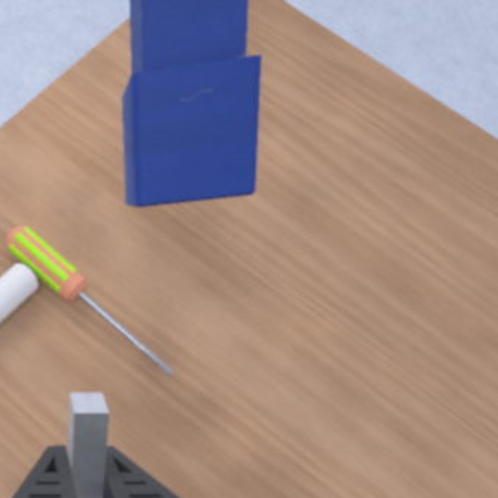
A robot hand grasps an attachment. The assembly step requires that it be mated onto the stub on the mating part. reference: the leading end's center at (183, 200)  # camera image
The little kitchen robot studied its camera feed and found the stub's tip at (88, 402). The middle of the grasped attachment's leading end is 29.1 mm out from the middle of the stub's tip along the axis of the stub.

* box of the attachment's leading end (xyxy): [125, 194, 257, 207]
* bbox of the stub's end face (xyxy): [69, 393, 109, 413]
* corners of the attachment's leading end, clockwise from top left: (125, 205), (221, 194), (257, 194), (135, 207)
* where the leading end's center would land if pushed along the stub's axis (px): (156, 428)
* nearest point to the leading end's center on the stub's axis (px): (100, 197)

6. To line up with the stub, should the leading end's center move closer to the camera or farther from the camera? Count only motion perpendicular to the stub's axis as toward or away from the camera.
farther

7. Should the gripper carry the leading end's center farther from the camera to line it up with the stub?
yes

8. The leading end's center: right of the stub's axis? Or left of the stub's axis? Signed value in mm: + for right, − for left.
+9.7

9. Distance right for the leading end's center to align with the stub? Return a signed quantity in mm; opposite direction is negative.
-9.7

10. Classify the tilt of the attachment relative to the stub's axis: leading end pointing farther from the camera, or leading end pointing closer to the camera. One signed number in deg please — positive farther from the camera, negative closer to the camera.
-2

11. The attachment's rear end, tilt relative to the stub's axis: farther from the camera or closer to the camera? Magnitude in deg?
farther, 2°

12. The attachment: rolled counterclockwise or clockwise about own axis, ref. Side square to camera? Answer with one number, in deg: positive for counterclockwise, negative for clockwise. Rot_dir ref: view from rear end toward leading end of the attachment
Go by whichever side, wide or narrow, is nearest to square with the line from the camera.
+10

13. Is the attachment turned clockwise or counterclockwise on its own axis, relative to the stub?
clockwise

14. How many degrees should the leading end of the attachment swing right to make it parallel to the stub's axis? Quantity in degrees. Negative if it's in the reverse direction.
-7

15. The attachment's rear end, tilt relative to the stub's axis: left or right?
left
